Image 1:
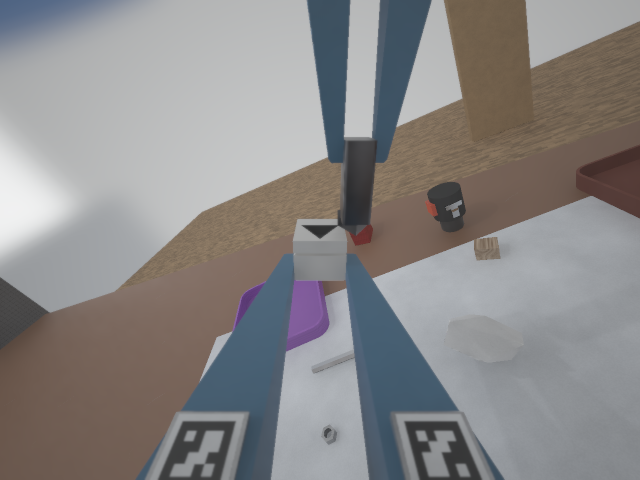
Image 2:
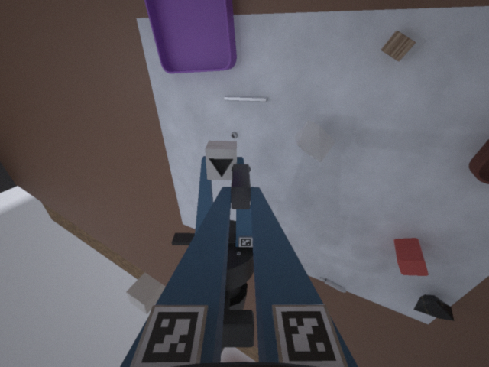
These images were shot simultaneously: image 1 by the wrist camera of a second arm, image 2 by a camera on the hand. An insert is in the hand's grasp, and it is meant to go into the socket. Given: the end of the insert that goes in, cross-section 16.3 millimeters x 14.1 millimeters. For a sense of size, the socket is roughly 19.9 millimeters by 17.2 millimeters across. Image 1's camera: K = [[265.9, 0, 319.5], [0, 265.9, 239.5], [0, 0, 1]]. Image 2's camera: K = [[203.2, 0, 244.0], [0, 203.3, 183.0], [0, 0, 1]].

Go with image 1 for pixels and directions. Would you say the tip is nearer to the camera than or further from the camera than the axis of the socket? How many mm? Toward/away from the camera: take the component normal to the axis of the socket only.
nearer, 3.1 mm
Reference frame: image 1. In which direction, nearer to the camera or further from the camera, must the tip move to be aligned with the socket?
further
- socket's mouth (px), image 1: [320, 229]
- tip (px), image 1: [353, 228]
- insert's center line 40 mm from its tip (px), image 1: [358, 148]
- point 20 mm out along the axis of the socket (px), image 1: [320, 192]
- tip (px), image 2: [240, 170]
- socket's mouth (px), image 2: [221, 165]
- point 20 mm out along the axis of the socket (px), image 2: [219, 175]
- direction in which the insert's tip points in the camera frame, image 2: [-0.01, -0.50, 0.87]
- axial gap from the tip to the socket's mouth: 2.0 mm
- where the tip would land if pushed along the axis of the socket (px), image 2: [240, 169]
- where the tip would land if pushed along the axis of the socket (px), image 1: [353, 232]
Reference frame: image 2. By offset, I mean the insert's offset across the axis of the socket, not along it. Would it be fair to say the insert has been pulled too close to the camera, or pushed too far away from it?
pushed
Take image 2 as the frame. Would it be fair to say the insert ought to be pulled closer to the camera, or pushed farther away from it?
pulled
